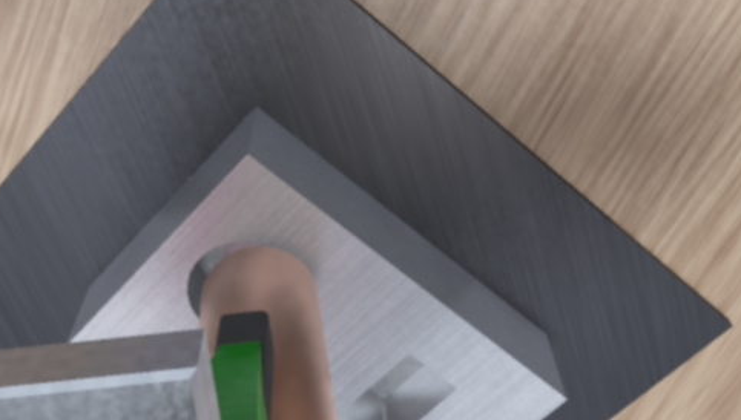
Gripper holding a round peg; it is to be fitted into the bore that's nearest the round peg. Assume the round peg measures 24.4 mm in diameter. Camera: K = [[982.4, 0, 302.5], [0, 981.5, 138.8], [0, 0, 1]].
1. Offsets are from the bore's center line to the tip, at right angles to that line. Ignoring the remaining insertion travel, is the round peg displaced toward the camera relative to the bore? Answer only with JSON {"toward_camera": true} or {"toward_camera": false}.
{"toward_camera": true}

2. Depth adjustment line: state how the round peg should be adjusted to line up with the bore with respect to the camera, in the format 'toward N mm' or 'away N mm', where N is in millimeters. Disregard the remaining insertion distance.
away 1 mm

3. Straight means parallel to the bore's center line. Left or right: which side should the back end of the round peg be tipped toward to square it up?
Left

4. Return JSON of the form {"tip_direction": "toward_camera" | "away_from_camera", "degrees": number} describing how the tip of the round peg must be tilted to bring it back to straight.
{"tip_direction": "toward_camera", "degrees": 6.5}

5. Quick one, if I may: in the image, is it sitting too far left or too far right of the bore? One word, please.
right

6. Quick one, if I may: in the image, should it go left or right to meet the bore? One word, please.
left

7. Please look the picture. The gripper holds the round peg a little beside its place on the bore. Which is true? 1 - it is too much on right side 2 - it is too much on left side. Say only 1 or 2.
1
